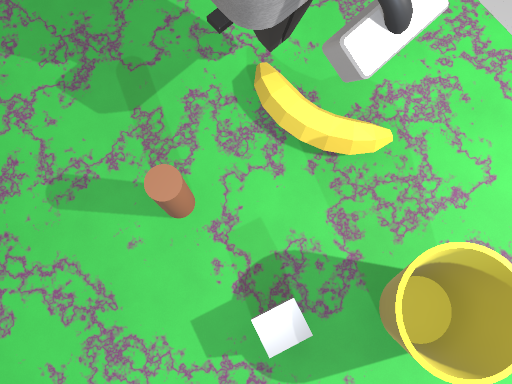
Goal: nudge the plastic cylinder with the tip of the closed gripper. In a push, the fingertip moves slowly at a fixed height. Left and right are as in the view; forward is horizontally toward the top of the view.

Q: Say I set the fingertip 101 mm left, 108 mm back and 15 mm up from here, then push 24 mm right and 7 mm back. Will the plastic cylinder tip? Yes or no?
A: Yes
